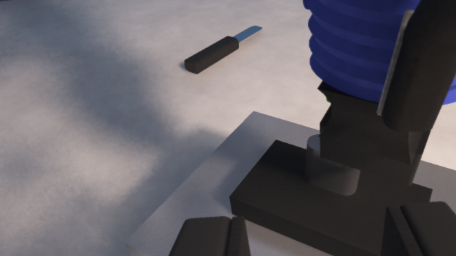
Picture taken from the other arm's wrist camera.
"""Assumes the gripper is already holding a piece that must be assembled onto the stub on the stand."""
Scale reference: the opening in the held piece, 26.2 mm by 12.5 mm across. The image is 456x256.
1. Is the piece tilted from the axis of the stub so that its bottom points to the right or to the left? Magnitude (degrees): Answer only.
3° right

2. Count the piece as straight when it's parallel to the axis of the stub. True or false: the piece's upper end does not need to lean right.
false

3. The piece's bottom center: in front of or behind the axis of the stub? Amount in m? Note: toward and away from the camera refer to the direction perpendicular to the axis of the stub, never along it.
0.0164 m in front

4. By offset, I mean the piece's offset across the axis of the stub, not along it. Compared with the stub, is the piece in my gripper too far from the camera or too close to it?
It's too close to the camera.

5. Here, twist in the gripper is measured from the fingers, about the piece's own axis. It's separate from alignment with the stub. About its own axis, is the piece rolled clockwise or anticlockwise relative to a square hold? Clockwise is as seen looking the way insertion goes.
Clockwise

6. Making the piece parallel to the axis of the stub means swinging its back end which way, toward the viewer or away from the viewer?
Away

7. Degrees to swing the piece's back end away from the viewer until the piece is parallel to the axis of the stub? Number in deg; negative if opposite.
10

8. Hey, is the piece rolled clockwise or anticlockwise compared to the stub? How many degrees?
1° clockwise
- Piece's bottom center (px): (371, 152)
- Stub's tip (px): (335, 146)
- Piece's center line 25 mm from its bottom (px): (380, 96)
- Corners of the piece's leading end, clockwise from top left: (338, 123), (424, 147), (410, 187), (318, 157)
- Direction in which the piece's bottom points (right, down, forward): [0.09, 0.60, 0.80]
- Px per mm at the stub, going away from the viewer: 1.6
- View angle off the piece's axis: 40°
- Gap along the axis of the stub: 0.0137 m
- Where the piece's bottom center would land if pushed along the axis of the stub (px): (364, 180)
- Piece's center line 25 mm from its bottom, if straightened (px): (386, 88)
